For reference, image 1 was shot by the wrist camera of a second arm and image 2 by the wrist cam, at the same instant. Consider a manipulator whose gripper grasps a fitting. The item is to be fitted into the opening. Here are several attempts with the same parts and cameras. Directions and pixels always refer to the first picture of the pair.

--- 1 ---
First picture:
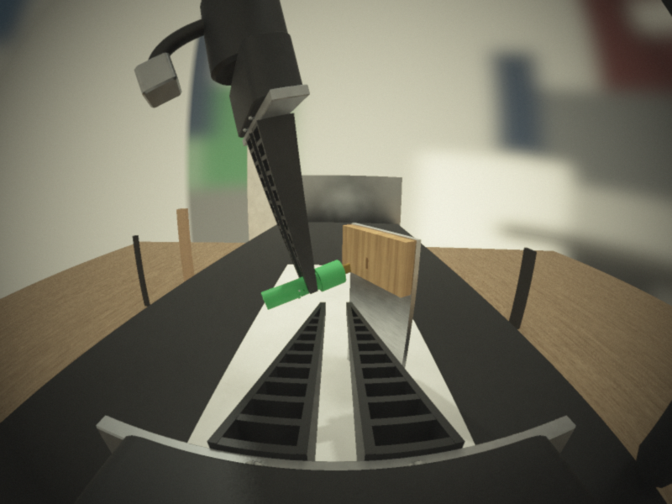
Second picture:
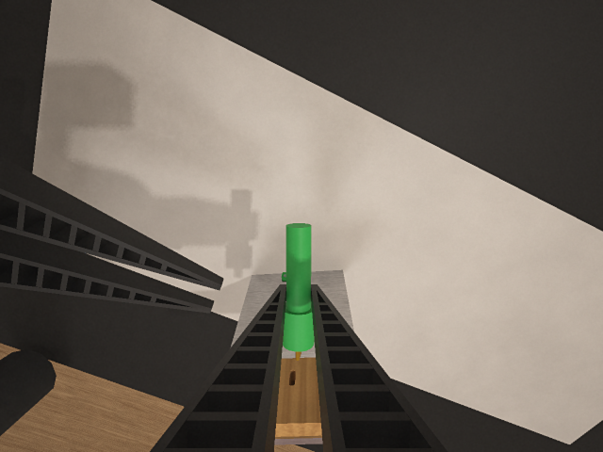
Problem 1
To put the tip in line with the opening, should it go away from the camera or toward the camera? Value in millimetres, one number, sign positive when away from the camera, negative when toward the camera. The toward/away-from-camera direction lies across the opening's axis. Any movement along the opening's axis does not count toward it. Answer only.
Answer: -5.2
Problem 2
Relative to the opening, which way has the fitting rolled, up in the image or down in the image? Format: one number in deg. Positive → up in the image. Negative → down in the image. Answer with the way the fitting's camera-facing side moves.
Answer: -9
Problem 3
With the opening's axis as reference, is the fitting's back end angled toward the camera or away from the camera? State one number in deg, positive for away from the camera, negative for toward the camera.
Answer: 9
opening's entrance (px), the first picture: (366, 263)

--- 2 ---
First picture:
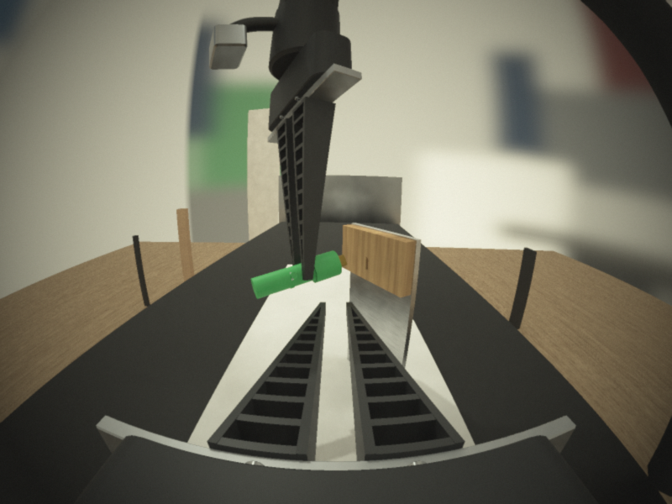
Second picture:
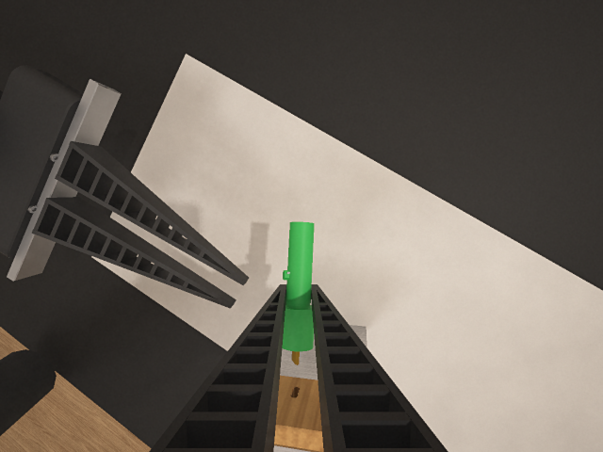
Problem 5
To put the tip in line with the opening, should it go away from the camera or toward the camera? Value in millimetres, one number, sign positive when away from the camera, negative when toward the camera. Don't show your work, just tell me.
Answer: 1.3
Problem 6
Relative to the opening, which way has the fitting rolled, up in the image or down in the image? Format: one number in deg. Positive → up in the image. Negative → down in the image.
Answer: 27
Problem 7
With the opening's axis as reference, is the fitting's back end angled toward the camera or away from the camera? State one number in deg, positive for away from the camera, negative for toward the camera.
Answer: 3
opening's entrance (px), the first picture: (366, 263)

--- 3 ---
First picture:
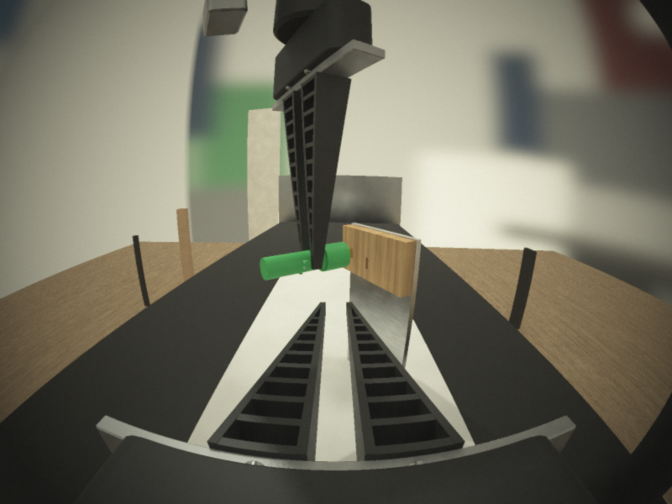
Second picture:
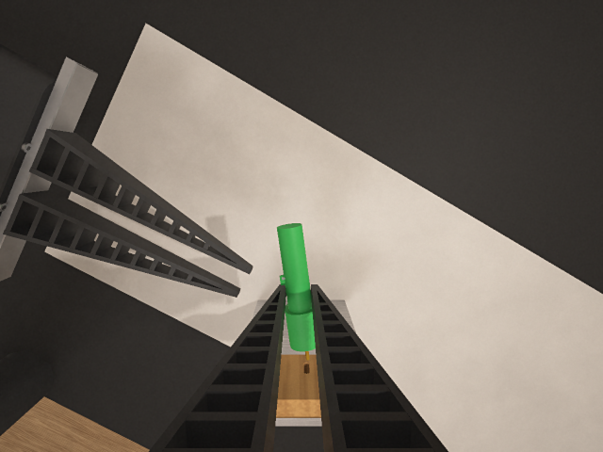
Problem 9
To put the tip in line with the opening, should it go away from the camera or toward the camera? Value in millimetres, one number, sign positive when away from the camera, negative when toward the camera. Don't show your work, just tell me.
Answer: 3.2
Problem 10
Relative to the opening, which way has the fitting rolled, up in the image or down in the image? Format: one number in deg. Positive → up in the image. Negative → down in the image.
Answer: 3
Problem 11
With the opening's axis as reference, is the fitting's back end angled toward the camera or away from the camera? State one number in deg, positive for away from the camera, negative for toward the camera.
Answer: -7
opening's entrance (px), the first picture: (366, 263)

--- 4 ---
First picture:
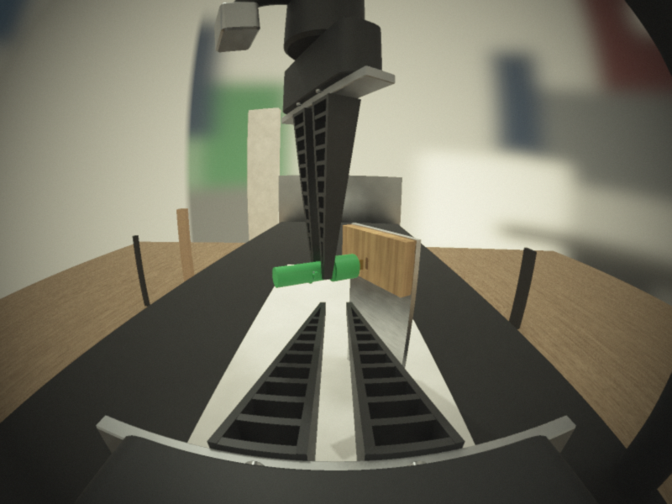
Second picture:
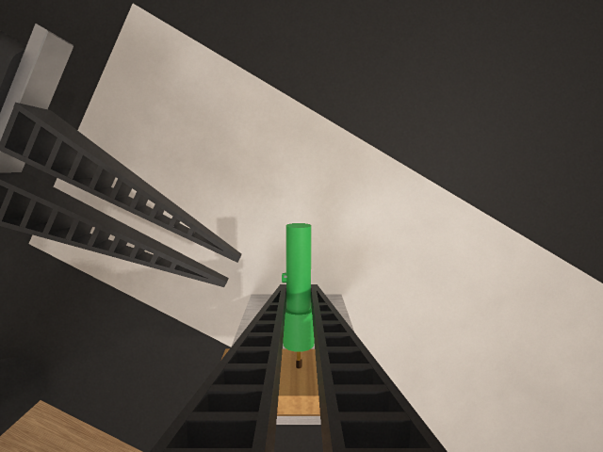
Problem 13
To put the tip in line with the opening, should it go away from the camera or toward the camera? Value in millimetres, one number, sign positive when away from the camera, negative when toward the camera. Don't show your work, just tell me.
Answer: 0.0
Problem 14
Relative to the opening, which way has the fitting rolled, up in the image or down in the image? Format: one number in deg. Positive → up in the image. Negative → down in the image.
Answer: 0
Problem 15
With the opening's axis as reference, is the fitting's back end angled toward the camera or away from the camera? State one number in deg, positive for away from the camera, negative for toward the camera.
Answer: 0
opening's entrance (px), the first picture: (366, 263)

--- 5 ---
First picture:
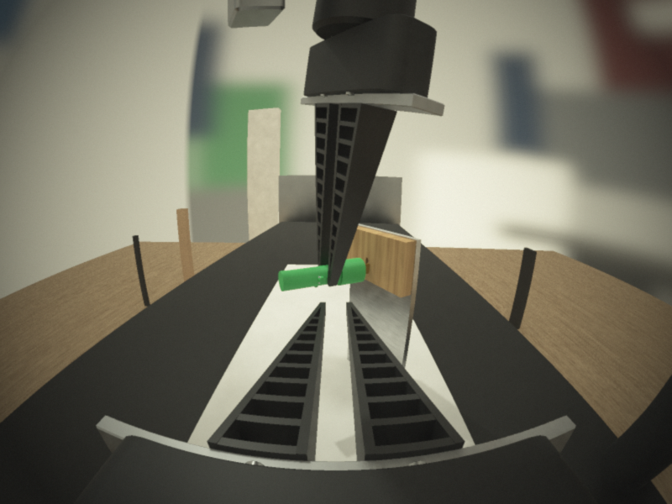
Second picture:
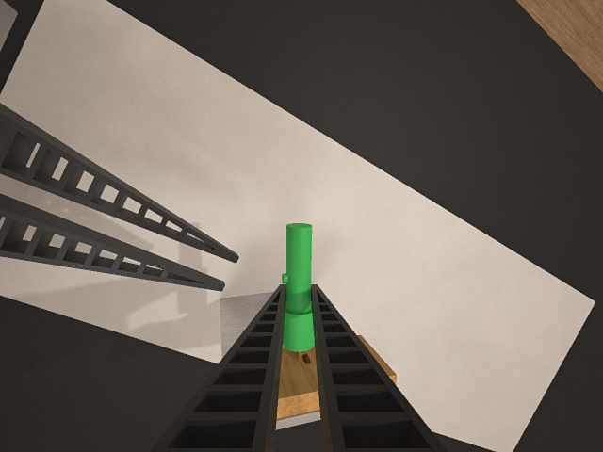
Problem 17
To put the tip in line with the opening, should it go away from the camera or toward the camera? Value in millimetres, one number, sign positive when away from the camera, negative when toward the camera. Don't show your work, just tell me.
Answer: 2.5
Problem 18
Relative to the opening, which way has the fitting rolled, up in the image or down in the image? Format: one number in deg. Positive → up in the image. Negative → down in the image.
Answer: -5
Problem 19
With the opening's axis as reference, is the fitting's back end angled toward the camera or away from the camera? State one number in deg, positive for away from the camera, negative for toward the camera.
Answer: 2
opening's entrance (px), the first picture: (366, 263)
